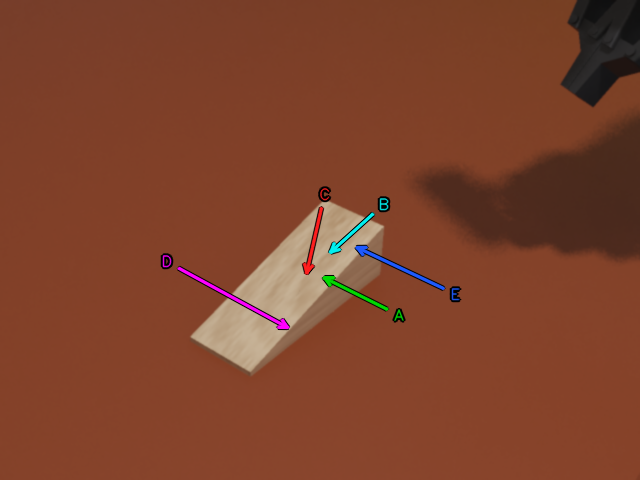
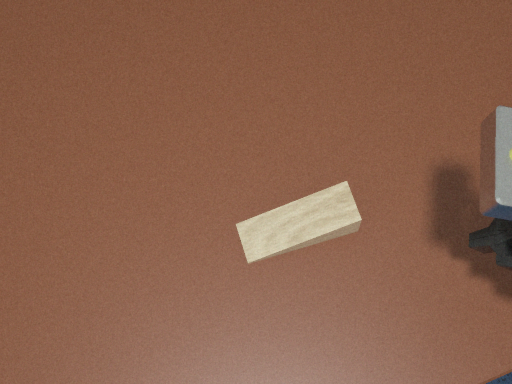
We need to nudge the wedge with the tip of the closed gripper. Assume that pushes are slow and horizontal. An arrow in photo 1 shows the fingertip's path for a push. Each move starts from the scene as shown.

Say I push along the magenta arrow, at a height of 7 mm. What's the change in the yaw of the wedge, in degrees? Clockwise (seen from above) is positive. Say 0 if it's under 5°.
-47

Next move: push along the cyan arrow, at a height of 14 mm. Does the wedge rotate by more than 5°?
No
